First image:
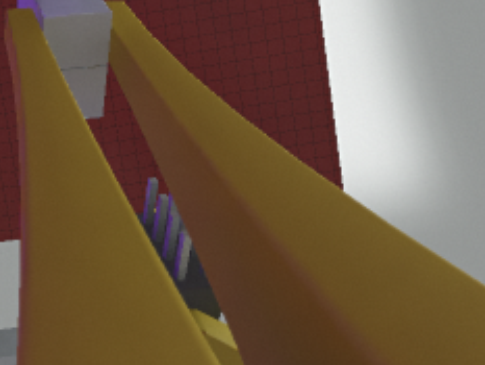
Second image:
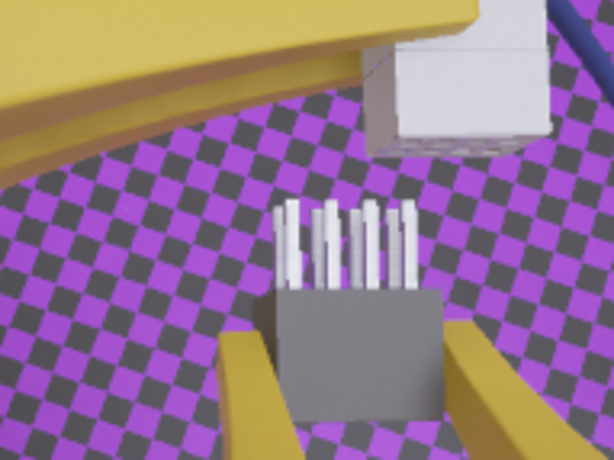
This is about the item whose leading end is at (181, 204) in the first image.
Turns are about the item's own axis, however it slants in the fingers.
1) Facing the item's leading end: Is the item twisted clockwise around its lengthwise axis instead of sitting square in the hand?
no
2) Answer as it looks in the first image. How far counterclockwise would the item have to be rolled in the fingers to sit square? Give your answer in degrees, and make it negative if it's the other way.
-5
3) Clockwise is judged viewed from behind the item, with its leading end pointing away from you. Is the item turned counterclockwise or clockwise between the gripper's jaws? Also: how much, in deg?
clockwise, 5 degrees
